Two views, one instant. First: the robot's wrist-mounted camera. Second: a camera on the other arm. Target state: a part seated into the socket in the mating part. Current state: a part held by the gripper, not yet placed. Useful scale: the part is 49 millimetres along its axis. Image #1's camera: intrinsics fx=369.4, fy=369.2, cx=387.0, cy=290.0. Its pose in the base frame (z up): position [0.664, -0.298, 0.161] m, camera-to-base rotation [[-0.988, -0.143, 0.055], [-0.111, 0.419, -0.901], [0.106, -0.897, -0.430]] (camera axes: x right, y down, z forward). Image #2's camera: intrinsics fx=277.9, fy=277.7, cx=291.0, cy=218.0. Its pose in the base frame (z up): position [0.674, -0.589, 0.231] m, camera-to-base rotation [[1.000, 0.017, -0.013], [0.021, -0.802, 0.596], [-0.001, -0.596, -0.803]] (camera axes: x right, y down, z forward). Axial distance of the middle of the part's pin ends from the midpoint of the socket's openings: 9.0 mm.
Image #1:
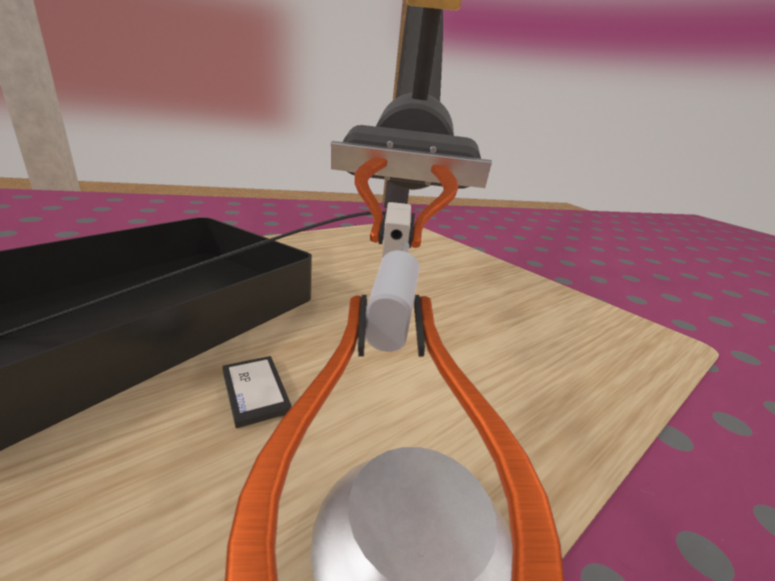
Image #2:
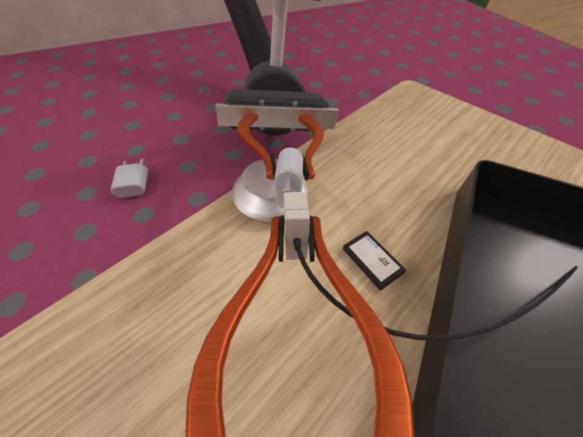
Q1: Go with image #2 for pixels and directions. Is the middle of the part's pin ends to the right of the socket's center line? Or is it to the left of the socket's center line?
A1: left
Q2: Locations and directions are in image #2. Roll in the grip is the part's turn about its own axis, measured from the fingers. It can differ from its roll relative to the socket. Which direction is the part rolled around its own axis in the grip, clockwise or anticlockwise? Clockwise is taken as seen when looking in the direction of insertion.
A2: clockwise
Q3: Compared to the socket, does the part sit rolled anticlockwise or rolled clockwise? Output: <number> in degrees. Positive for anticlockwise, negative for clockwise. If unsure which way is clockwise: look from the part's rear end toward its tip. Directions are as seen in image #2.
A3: -0.9
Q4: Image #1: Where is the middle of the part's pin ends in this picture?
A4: (402, 260)
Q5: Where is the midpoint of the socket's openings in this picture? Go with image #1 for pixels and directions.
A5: (394, 250)
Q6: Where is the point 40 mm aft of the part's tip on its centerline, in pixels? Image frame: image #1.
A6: (390, 312)
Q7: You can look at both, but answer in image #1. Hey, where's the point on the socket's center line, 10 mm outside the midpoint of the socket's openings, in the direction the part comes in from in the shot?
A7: (393, 260)
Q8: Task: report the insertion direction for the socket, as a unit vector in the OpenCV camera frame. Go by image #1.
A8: [0.07, -0.62, 0.78]
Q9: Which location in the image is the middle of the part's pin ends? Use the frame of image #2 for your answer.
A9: (286, 204)
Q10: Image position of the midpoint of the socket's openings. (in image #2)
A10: (294, 213)
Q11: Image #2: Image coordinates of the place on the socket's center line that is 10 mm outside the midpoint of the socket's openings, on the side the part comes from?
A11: (293, 203)
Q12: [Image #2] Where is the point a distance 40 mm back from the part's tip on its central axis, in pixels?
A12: (290, 172)
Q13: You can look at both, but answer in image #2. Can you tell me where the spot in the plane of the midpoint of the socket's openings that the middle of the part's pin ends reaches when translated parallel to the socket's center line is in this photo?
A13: (287, 213)
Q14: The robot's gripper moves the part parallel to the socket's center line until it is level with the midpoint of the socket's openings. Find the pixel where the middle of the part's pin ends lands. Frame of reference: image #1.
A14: (403, 251)
